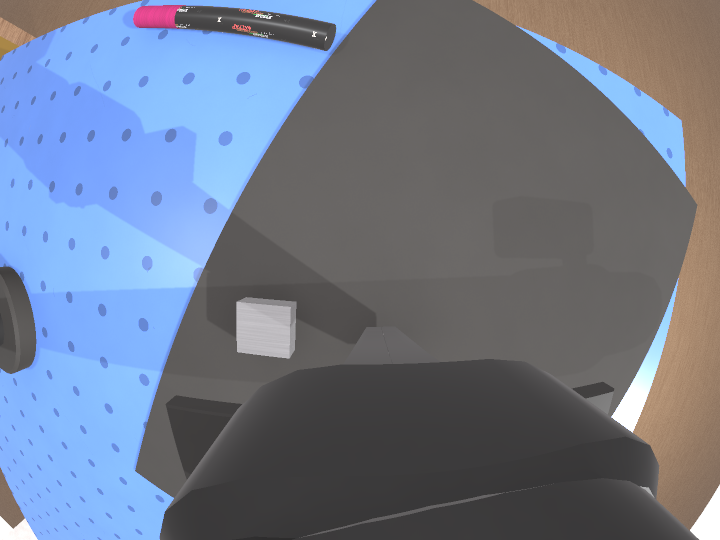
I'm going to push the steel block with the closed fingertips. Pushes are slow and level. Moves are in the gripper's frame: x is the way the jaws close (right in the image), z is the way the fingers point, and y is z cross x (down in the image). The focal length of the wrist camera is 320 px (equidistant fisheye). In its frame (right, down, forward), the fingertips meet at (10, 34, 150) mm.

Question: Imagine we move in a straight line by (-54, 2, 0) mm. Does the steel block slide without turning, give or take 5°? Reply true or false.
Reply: false

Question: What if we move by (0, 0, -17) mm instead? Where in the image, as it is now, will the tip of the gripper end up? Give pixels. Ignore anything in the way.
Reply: (383, 353)
